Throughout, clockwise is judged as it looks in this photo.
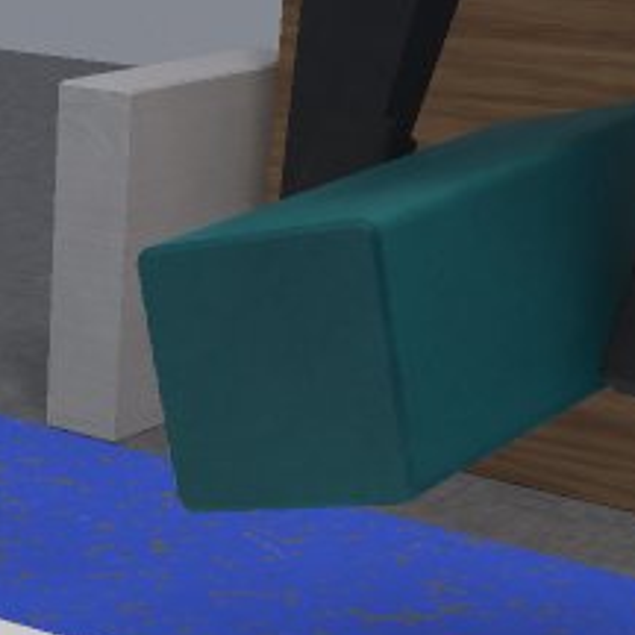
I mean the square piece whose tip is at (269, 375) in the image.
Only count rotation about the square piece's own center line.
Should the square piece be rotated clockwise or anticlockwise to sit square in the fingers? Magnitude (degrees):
15 degrees clockwise
